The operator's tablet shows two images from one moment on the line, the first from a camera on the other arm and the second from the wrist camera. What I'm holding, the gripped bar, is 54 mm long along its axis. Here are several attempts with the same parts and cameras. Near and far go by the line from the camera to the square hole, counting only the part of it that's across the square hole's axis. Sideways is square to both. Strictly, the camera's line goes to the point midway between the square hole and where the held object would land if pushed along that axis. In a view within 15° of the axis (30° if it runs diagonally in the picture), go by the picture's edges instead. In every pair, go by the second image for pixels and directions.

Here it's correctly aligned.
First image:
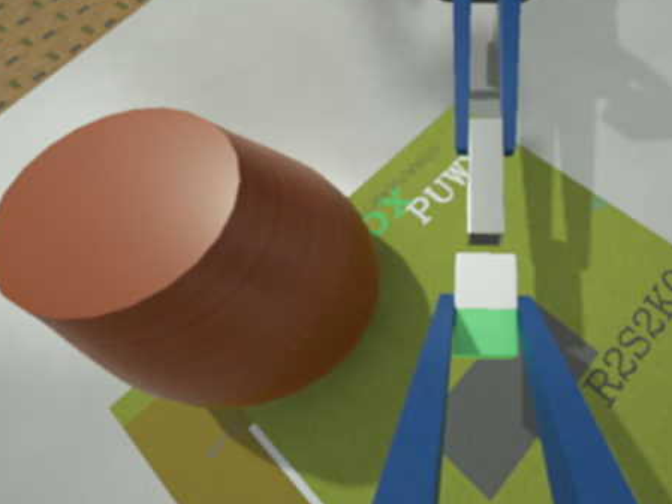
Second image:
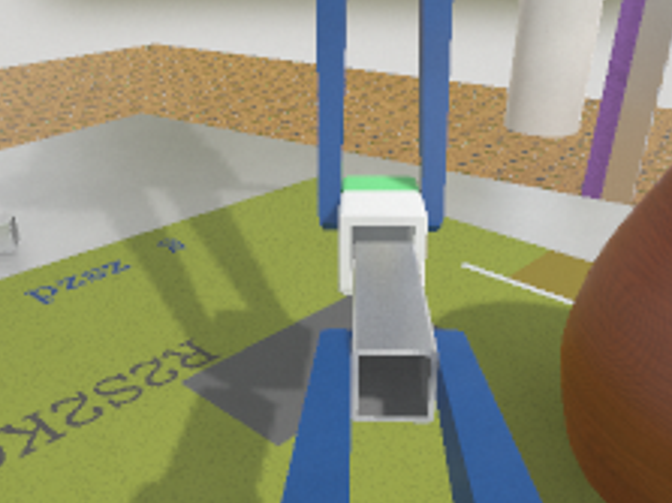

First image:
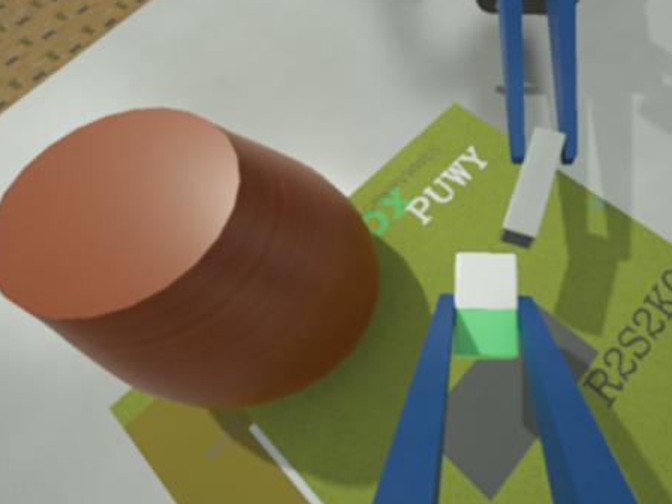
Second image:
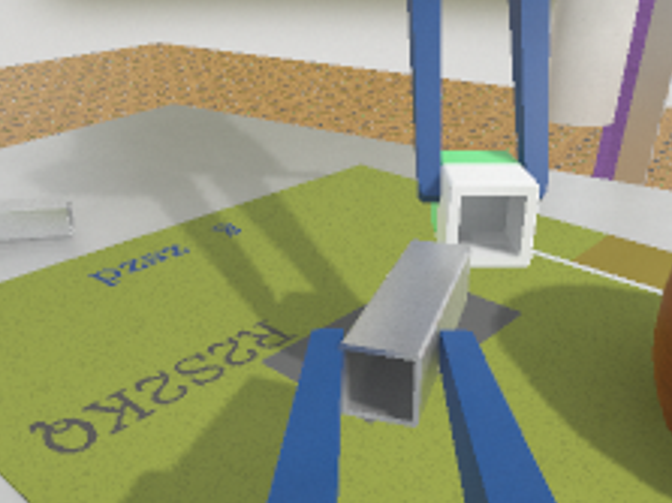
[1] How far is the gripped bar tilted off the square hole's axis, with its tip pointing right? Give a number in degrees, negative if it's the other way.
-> +16
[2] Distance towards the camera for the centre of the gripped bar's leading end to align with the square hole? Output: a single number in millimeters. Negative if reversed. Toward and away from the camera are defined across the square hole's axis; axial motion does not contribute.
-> 0
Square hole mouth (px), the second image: (491, 226)
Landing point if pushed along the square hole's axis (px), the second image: (433, 251)
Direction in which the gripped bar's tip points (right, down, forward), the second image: [0.33, -0.43, 0.84]
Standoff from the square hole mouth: 14 mm

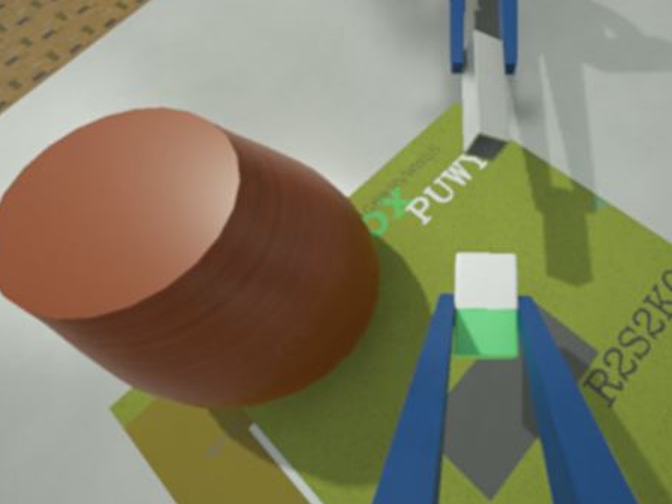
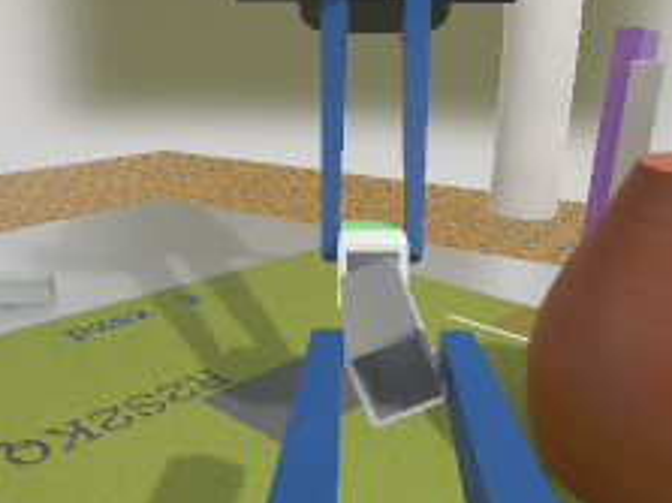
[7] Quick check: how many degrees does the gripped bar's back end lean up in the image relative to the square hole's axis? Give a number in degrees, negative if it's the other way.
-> 0
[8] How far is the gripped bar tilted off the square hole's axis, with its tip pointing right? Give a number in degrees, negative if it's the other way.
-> -2
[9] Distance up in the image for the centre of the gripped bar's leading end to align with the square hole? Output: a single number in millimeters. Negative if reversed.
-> -8
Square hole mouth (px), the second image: (372, 276)
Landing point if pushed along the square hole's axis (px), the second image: (372, 251)
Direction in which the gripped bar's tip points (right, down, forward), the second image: [0.00, -0.31, 0.95]
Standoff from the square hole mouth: 49 mm

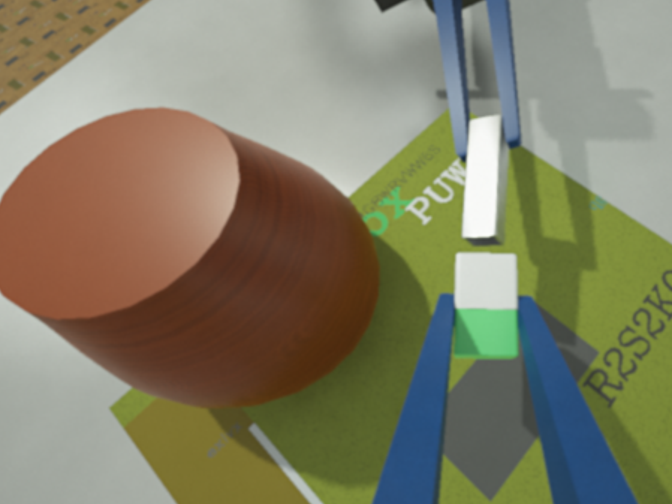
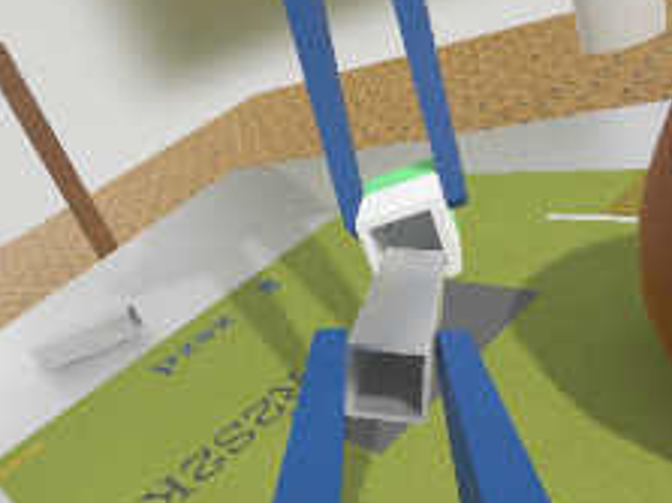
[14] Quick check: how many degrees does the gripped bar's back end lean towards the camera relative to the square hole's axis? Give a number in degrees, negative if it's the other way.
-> +4
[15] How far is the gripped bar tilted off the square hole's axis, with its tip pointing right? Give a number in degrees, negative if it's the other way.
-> +4
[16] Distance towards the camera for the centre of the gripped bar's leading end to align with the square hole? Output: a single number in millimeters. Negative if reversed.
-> +3
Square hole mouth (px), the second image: (409, 247)
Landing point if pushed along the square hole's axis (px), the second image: (414, 260)
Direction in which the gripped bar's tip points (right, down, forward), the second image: [0.19, -0.40, 0.90]
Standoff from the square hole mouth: 11 mm
